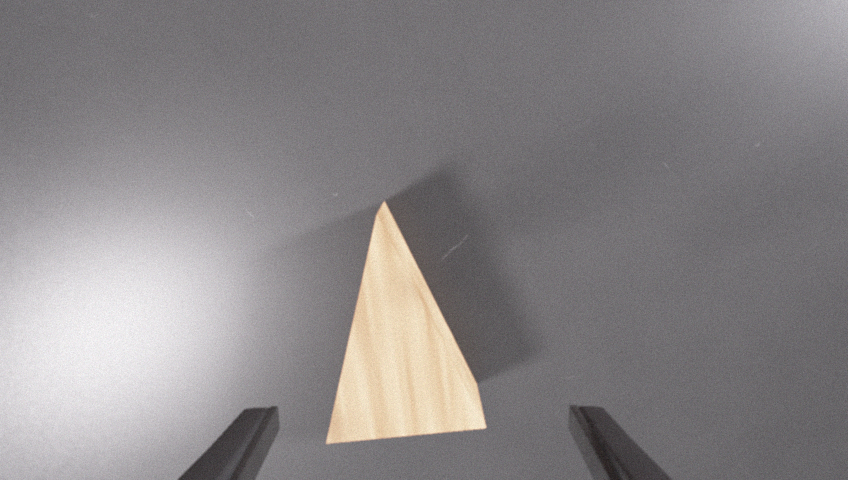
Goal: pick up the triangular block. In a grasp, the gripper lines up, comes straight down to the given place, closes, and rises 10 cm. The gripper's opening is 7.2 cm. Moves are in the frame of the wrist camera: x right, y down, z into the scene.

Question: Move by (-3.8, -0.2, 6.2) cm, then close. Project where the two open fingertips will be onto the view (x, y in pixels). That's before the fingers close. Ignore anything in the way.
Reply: (227, 349) and (417, 349)

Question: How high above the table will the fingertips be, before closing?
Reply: 0.9 cm

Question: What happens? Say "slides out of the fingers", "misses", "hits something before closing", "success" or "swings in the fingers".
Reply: hits something before closing
